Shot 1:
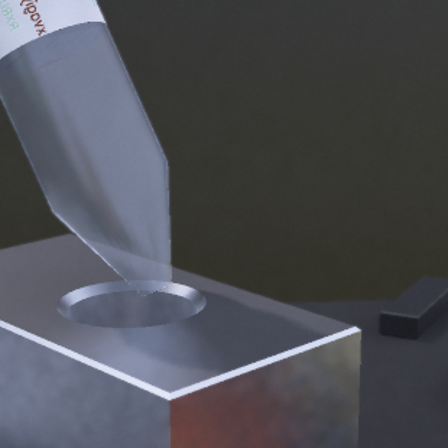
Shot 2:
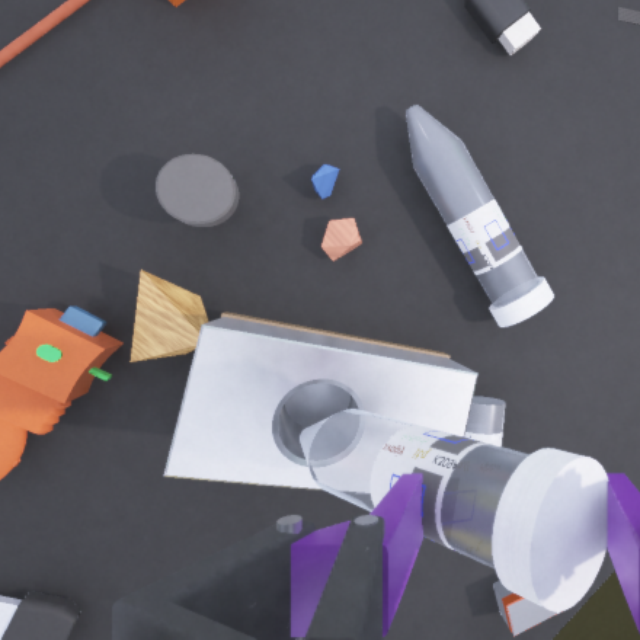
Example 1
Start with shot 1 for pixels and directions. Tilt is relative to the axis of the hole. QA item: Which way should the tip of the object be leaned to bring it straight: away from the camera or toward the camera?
The tip should be leaned 20° away from the camera.
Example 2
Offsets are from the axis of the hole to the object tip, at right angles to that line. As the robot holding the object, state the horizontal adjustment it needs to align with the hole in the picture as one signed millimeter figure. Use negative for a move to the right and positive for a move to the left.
+5.9 mm
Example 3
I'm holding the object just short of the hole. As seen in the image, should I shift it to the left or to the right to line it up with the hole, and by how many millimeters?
To the left, 5.9 mm
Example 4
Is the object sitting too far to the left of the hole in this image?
No
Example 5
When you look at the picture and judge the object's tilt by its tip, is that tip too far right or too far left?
The tip is too far right.
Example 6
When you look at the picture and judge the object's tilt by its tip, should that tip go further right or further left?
The tip should go further left.
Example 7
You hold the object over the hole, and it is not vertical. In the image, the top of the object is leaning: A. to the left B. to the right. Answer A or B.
A
